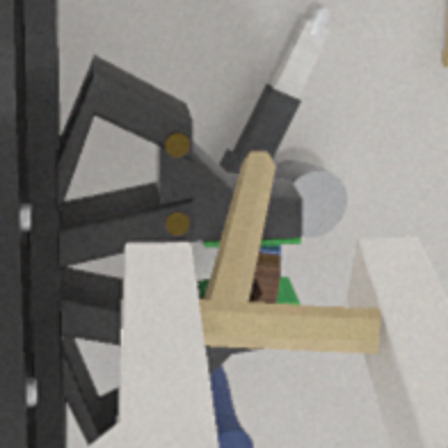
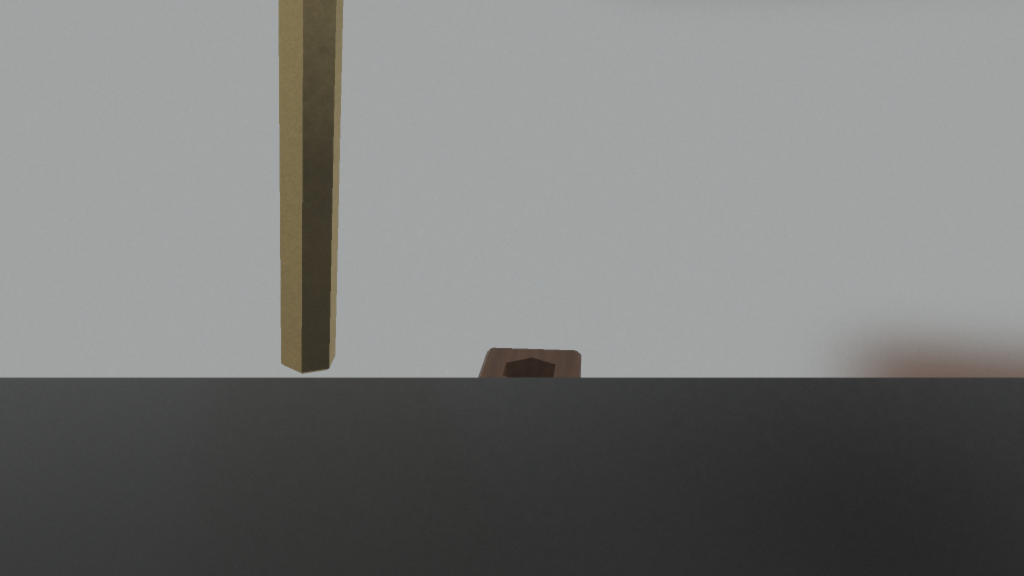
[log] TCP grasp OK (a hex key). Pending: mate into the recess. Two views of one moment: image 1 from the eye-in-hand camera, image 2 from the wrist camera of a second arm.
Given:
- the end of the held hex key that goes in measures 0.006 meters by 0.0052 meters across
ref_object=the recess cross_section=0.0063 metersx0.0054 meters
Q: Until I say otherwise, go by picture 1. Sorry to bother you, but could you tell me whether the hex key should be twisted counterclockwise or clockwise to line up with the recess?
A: Clockwise

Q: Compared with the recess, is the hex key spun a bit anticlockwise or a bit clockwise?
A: anticlockwise

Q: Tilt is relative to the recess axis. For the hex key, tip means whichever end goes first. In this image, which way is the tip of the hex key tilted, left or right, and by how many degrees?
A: Right, 2 degrees

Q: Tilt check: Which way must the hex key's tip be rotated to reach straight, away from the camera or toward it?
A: The tip must be rotated 7° away from the camera.

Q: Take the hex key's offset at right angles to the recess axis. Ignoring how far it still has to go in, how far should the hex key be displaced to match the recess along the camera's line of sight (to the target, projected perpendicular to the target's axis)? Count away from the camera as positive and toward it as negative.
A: +24.2 mm

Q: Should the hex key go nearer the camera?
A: No

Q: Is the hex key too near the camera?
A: Yes
